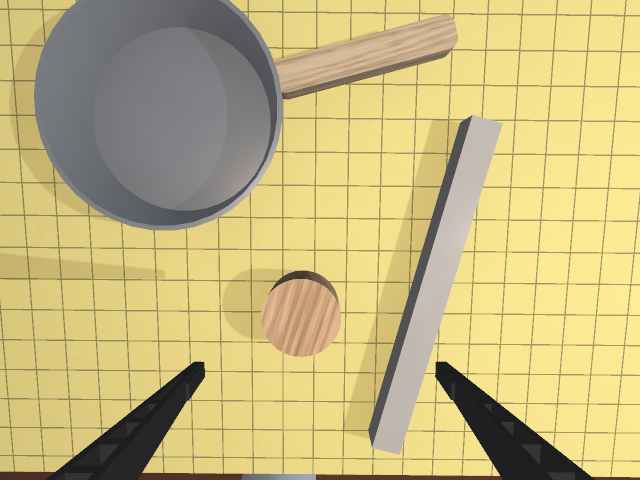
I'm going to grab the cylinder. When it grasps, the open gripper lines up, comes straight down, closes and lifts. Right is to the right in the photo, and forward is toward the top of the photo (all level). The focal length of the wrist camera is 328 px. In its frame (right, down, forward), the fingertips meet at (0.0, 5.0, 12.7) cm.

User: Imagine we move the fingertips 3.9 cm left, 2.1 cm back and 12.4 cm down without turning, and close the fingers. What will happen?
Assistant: A finger hits the cylinder on the way in.

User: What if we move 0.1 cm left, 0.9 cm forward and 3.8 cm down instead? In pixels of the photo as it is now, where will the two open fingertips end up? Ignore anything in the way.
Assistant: (228, 313) and (406, 313)

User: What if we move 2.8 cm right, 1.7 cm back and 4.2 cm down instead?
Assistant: (288, 360) and (459, 360)

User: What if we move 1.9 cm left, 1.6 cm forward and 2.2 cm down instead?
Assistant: (178, 310) and (376, 310)

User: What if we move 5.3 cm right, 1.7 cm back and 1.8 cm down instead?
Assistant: (339, 385) and (538, 385)
